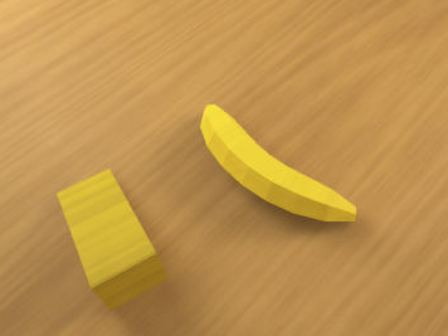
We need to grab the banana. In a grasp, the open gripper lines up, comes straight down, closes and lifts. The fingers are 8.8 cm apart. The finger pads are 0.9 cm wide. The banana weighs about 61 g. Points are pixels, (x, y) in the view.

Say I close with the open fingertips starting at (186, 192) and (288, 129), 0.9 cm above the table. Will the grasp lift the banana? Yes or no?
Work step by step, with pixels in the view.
Way in: clear.
The fingers overlap it by 1.7 cm from their tips.
Width at the pads: 3.0 cm
Once gripped, the pads press on it head-on.
Weight: about 61 g
Center of mass: (261, 166), 1.8 cm horizontally from the middle of where it's gripped
The pads can hold that.
Answer: Yes
